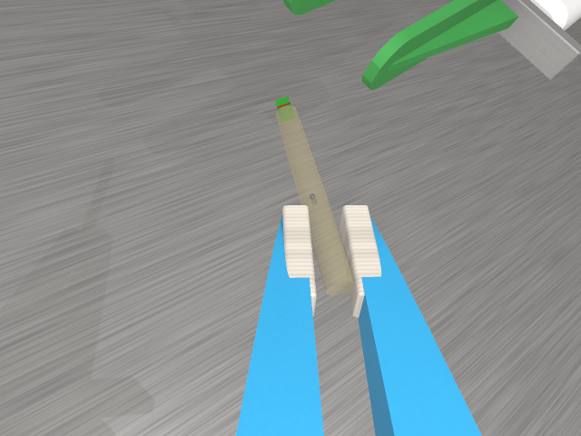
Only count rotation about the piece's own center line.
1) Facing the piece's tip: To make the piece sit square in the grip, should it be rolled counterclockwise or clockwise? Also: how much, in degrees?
17 deg counterclockwise
